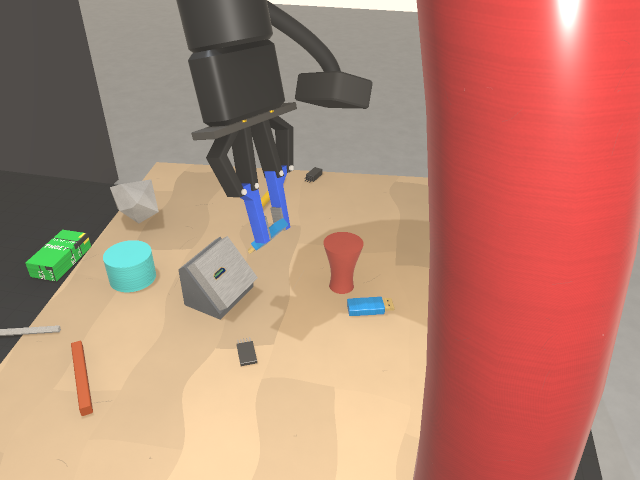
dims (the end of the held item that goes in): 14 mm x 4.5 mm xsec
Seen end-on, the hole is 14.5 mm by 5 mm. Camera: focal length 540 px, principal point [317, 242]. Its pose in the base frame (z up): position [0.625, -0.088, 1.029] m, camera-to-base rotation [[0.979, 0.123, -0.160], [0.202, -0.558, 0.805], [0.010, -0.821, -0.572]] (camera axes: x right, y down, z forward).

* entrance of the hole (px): [219, 272]
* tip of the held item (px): [252, 249]
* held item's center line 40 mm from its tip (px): [280, 225]
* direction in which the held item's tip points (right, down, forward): [-0.65, 0.51, 0.56]
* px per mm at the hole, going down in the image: 1.1
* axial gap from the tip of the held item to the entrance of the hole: 28.3 mm
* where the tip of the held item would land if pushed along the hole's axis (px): [233, 258]

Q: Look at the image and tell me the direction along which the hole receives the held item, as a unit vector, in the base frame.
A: [-0.74, 0.22, -0.64]

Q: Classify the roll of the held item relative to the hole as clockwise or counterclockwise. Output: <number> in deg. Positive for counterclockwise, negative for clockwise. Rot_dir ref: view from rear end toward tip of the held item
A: -7

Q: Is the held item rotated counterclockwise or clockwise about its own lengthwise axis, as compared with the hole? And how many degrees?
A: clockwise, 7°

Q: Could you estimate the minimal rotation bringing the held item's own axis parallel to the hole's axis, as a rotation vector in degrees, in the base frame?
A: [8, 8, -7]

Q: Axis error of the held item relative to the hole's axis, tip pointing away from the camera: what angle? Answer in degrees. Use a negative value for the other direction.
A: -7

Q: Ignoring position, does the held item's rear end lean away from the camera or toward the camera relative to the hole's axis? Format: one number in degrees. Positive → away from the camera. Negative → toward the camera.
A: 7

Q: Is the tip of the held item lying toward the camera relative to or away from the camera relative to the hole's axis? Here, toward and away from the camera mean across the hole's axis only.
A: away

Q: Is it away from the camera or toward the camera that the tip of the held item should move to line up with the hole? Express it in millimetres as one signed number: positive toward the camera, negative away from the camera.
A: 21.5

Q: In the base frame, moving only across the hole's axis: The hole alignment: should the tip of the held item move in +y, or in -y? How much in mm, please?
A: -y, 21.5 mm

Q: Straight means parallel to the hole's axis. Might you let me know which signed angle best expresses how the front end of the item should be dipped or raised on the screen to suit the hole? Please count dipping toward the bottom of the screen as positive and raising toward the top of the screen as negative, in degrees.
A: -11°

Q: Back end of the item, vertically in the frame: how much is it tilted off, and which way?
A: 11°, up
